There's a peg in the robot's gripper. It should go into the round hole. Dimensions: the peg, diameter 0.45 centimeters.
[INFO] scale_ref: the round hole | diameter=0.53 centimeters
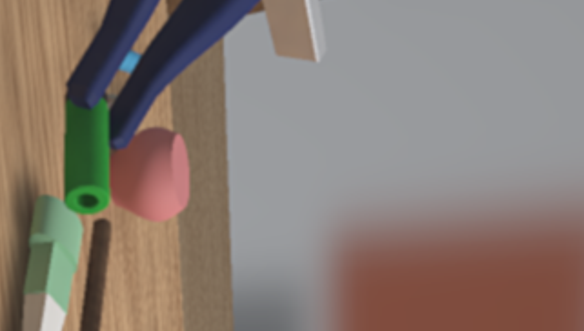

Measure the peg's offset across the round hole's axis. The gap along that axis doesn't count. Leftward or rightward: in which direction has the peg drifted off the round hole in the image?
Rightward

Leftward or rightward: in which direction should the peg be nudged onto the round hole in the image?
Leftward

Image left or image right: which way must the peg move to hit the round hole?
Image left

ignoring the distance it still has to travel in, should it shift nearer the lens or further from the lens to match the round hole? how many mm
further from the lens, 6 mm

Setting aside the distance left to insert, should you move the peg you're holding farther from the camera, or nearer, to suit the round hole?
Farther

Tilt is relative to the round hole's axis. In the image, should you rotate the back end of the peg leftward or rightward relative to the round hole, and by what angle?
Rightward, 7°

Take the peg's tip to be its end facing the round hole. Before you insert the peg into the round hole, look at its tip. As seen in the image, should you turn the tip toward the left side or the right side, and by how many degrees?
The left side, 7 degrees
